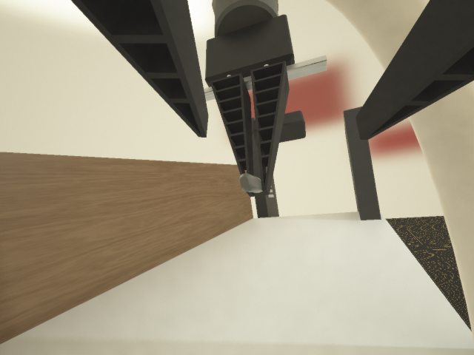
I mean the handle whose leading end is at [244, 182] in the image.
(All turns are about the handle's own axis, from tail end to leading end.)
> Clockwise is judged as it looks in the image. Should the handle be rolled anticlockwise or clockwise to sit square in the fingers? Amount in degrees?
clockwise, 6°
